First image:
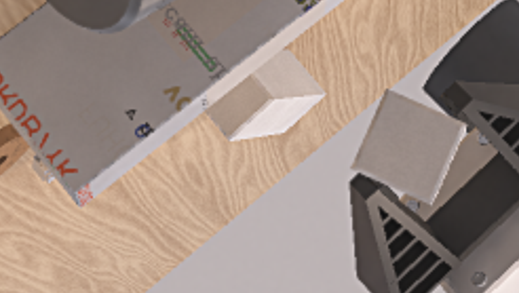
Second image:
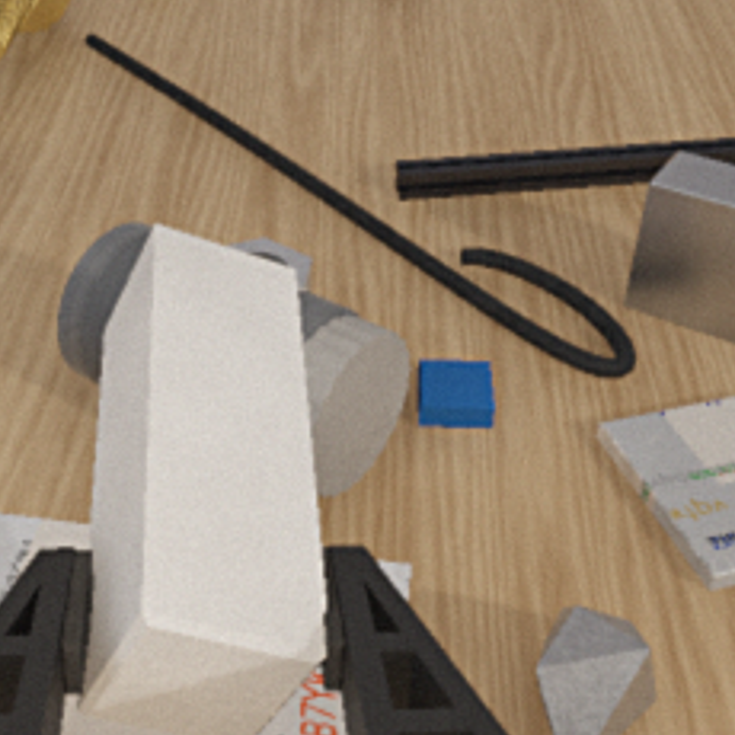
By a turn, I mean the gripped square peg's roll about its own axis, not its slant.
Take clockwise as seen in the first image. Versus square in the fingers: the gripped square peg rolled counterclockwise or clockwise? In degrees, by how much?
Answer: 23° counterclockwise
